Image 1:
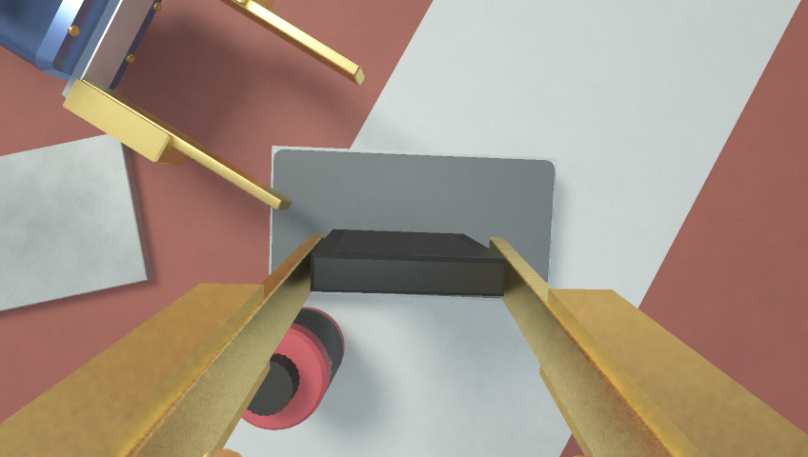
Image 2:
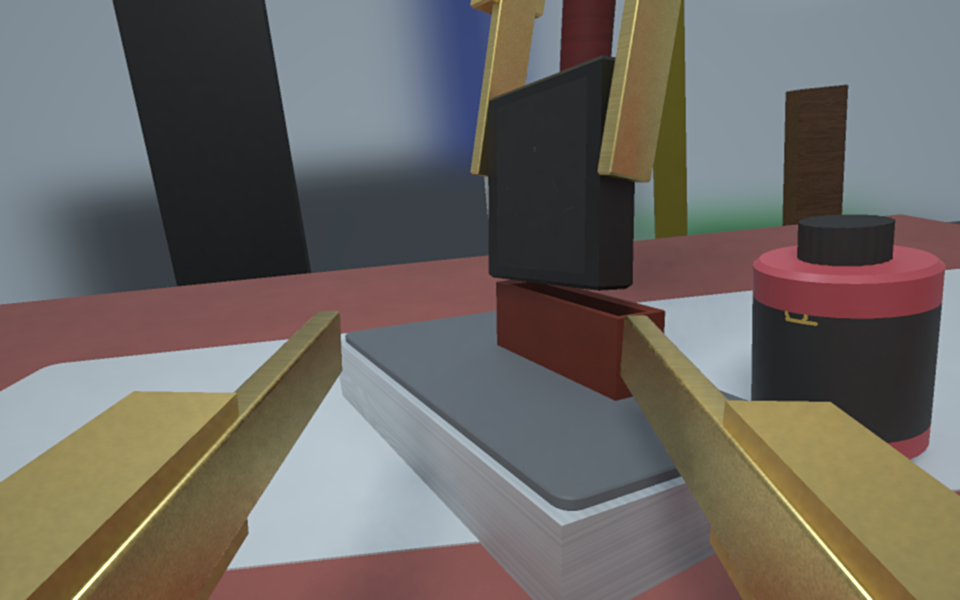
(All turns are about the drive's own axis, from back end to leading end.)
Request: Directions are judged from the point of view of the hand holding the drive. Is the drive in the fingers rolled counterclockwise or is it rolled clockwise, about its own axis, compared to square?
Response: Clockwise
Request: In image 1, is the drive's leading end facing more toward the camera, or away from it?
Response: Away
